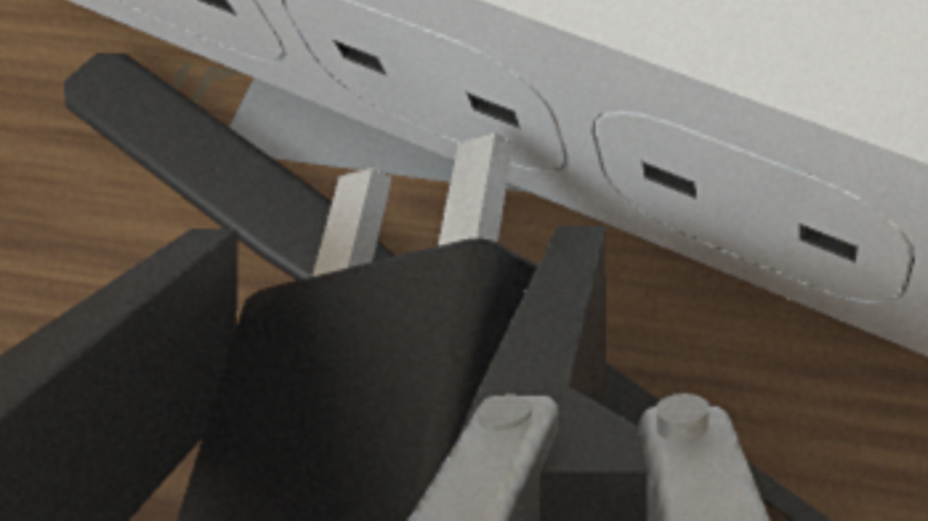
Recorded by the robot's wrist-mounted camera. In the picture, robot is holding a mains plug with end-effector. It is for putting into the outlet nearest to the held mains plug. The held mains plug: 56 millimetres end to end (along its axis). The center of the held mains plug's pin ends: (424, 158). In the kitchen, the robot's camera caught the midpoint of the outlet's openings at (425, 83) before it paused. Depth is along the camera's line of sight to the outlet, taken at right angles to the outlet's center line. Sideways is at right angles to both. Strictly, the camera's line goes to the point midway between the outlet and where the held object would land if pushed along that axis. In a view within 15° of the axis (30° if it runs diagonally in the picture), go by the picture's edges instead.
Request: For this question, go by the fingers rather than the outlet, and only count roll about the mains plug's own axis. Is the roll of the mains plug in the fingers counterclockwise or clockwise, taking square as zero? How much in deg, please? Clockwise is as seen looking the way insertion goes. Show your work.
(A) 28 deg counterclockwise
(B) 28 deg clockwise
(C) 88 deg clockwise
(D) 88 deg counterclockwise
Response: Across its tip, its midline runs from (415, 152) to (434, 163)
Square in the fingers, that would run from (421, 151) to (428, 164)
So it's rolled about 28° counterclockwise
Answer: A

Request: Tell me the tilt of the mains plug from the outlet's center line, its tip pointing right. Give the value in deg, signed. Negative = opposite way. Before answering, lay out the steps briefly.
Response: Tip at (424, 158)
30 mm back along its center line: (374, 389)
If it were straight, that would be at (289, 370)
The difference has a component of 80.7 px right
At about 8.05 px/mm, that's 80.7 / 8.05 = 10.0 mm
Its back end leans asin(10.0 / 30) = 19° that way, so its tip points left
Answer: -19

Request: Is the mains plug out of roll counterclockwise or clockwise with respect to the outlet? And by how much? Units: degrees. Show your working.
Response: Across its tip, its midline runs from (415, 152) to (434, 163)
Matched to the outlet, that would run from (421, 151) to (428, 164)
So it's rolled about 28° counterclockwise
Answer: Counterclockwise, 28 deg

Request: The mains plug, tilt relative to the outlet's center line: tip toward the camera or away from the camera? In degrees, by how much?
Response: Away, 11 deg

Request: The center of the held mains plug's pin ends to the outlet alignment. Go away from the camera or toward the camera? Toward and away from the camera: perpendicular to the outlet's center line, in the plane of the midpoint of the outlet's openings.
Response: Toward

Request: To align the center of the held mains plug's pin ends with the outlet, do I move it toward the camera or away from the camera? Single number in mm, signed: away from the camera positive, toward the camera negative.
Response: -8.0

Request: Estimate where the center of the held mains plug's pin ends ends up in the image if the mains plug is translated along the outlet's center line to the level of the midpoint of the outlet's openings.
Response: (449, 119)
